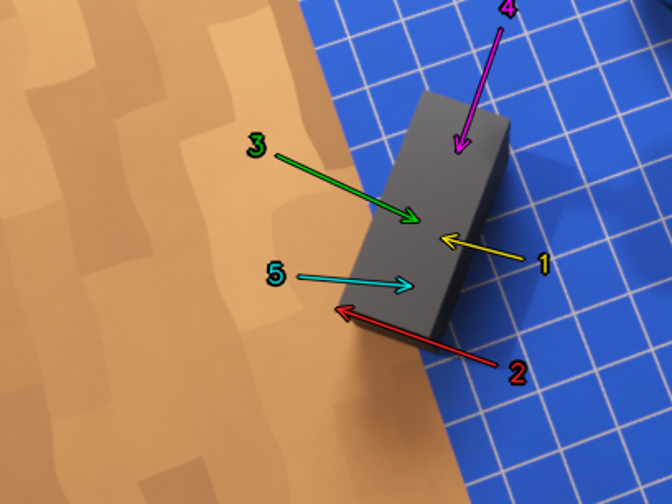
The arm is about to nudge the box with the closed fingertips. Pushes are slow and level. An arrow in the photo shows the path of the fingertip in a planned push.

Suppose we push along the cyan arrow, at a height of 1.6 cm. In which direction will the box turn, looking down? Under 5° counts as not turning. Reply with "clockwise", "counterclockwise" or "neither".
counterclockwise
